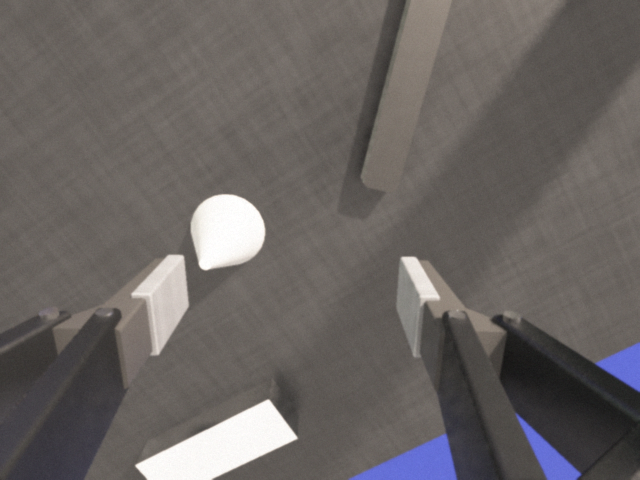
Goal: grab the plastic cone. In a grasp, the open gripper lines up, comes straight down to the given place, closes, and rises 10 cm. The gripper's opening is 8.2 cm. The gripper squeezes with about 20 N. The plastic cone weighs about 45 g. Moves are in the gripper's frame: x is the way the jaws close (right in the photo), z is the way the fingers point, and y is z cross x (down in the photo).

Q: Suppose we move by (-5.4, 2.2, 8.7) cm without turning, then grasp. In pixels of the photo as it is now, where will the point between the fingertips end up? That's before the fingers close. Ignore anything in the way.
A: (211, 254)

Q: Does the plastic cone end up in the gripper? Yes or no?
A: Yes
